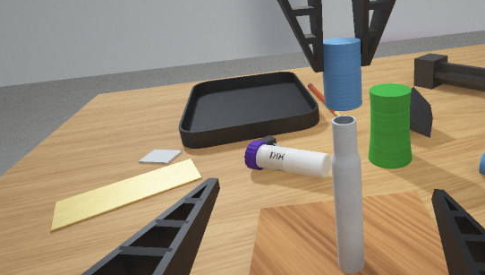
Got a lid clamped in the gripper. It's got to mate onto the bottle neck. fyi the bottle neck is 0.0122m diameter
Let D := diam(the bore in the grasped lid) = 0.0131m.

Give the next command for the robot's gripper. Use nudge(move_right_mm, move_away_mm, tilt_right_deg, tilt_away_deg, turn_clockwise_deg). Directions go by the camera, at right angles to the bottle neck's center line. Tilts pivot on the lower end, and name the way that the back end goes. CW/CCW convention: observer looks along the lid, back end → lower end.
nudge(-0.1, -0.1, 0, 0, 0)
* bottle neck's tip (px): (343, 119)
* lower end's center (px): (343, 104)
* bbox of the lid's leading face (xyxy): [324, 98, 362, 111]
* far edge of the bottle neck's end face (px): (343, 115)
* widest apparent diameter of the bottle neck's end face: 25 px
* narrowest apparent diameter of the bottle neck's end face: 10 px
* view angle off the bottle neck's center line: 66°
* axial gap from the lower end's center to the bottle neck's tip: 8.1 mm
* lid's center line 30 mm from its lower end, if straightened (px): (340, 41)
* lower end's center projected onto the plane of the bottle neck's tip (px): (344, 119)
